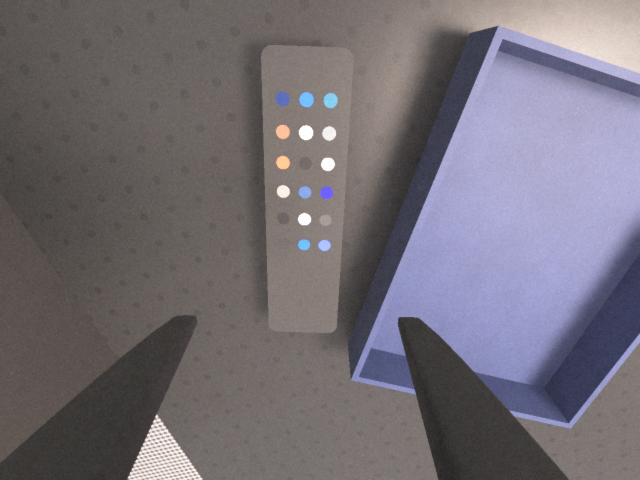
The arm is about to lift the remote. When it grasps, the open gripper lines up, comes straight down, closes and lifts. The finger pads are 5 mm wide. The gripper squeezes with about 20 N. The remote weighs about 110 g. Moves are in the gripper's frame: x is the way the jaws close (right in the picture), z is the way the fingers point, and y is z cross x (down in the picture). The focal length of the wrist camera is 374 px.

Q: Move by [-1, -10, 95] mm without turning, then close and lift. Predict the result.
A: It's held firmly, and lifts cleanly.

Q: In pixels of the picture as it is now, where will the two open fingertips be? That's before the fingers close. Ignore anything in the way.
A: [242, 207] and [367, 208]

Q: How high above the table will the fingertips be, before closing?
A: 10 mm

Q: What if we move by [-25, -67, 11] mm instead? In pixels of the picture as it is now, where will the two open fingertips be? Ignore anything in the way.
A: [101, 125] and [331, 126]

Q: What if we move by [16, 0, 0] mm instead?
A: [240, 319] and [441, 321]

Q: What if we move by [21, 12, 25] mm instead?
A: [265, 307] and [431, 308]

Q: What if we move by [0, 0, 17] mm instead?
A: [209, 294] and [390, 295]

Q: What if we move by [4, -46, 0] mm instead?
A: [189, 197] and [423, 198]

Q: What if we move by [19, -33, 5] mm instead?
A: [244, 230] and [458, 232]

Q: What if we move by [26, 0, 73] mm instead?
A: [287, 237] and [422, 238]

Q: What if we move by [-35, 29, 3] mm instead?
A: [122, 371] and [303, 373]
